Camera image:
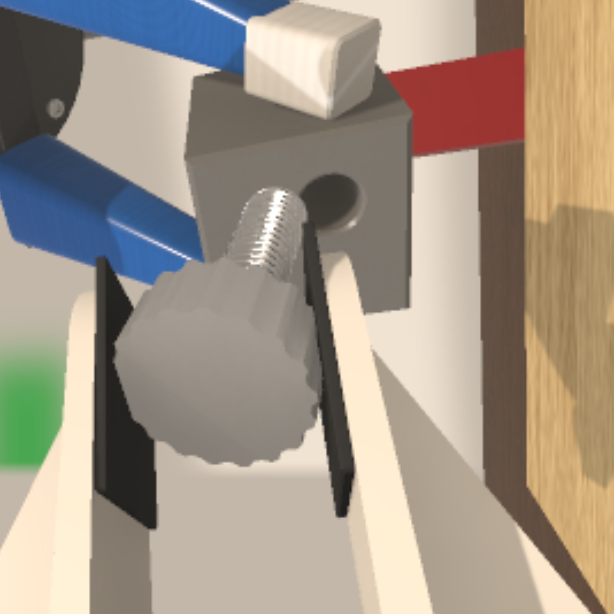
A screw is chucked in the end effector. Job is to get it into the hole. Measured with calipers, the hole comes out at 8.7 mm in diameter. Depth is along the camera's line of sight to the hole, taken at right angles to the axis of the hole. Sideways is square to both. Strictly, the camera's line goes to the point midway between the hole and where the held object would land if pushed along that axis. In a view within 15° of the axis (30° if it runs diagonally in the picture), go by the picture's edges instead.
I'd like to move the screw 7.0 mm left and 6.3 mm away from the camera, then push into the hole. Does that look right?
Not yet. That move goes the wrong way. Tilt the screw's back end 14.2° right, pivoting on its leading end. Shift the screw 7.0 mm right and 6.3 mm away from the camera. Then push it straight in.

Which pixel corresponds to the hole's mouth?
(330, 204)

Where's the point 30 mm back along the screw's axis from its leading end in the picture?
(218, 368)

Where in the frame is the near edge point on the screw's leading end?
(268, 186)

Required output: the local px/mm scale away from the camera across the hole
6.4

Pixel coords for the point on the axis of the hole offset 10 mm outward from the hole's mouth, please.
(340, 238)

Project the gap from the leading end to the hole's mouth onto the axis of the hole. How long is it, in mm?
11.0 mm

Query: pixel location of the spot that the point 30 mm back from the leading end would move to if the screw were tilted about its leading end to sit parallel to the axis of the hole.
(299, 362)

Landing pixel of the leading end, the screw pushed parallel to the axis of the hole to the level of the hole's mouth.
(270, 179)
